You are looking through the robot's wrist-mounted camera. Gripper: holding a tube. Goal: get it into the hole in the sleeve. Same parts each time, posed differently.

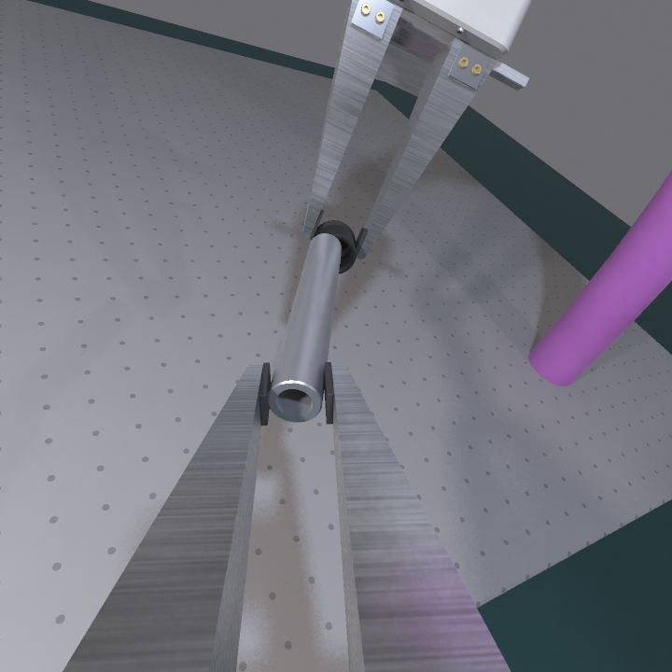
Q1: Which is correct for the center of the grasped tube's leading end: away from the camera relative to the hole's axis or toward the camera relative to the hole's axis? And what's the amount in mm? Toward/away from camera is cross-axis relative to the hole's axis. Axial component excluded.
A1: toward, 9 mm
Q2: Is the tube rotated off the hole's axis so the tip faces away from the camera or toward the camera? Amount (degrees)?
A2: toward, 3°
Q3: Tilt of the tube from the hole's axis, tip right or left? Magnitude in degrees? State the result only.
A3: right, 7°
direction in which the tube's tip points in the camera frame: [0.06, -0.55, 0.83]

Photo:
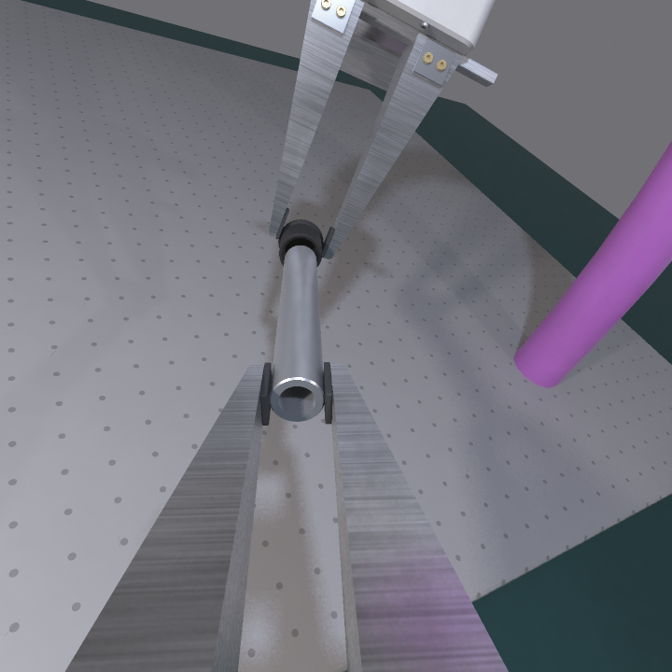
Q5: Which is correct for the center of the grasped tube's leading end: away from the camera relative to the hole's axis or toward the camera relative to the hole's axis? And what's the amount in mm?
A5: 0 mm
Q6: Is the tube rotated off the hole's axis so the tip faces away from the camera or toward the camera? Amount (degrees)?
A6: 0°
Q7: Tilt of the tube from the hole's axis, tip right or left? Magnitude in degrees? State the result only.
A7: 0°
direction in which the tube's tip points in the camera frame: [-0.06, -0.50, 0.86]

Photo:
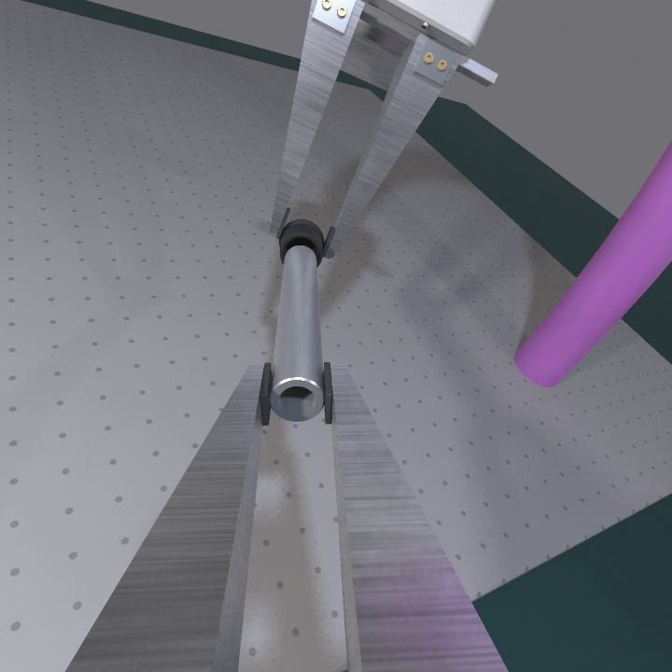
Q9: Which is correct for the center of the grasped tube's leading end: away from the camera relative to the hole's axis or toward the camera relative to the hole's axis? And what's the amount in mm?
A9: 0 mm
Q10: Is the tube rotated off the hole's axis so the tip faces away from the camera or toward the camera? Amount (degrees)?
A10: 0°
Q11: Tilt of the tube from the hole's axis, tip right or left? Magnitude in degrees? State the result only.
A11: 0°
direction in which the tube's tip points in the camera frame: [-0.06, -0.50, 0.86]

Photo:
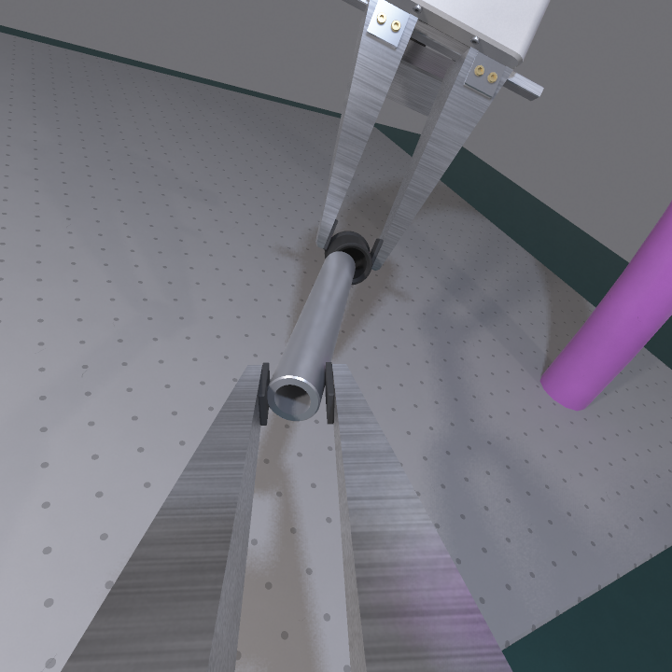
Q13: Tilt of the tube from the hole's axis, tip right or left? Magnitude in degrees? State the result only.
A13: right, 11°
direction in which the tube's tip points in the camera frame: [0.13, -0.47, 0.87]

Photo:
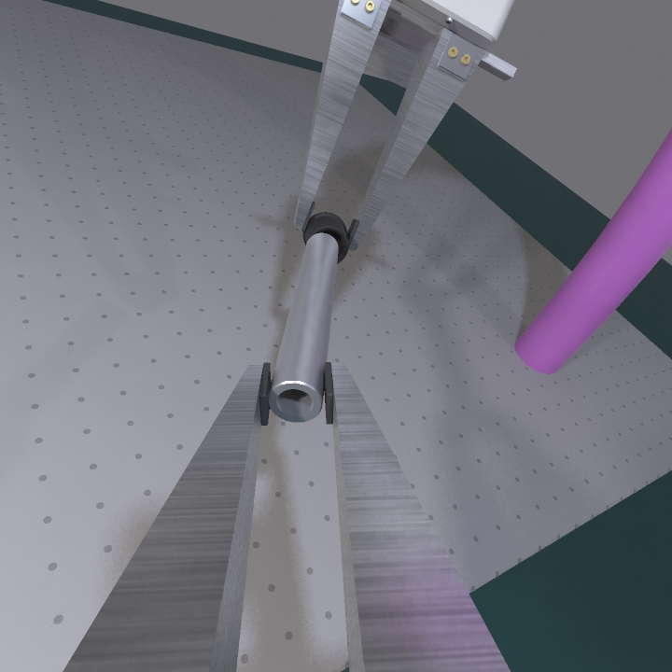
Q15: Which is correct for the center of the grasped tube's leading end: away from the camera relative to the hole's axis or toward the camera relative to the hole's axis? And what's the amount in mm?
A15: toward, 6 mm
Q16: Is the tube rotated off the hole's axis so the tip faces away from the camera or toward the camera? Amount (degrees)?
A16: toward, 1°
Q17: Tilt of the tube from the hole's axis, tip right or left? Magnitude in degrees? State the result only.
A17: right, 9°
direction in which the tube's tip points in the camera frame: [0.04, -0.55, 0.83]

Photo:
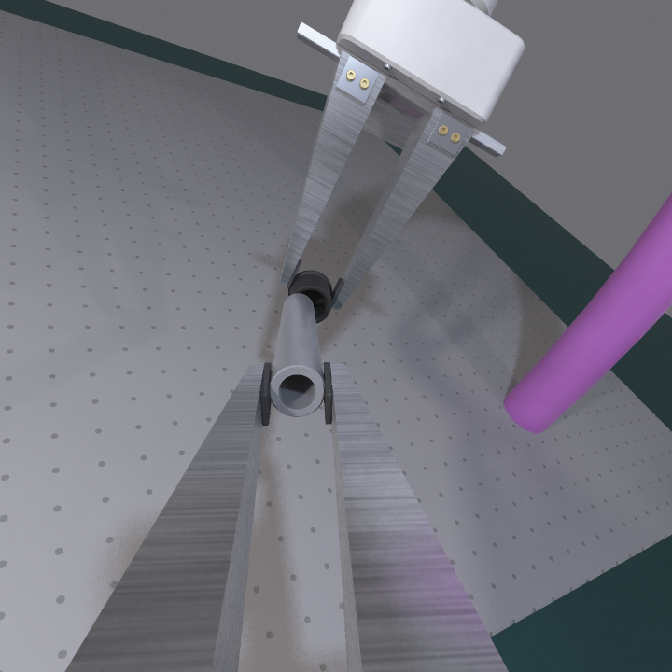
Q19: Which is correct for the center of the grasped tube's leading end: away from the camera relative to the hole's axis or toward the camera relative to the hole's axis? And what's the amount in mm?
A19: 0 mm
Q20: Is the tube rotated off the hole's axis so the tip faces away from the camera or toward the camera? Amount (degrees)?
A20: away, 12°
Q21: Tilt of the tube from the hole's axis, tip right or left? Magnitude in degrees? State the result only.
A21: left, 1°
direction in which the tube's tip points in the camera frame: [-0.08, -0.27, 0.96]

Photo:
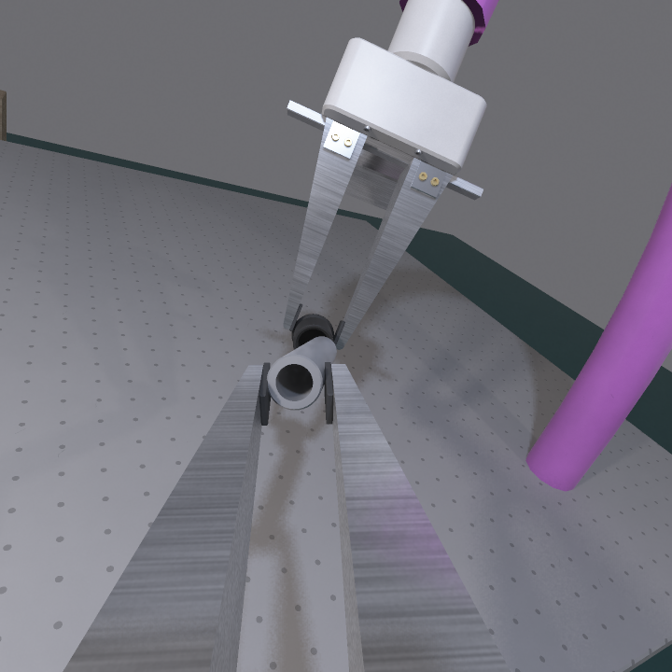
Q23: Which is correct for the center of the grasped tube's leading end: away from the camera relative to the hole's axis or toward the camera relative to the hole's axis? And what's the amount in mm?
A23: away, 2 mm
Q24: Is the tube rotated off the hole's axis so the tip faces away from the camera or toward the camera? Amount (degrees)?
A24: away, 13°
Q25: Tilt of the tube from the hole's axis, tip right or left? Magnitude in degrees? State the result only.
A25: right, 5°
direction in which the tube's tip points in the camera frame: [0.04, -0.04, 1.00]
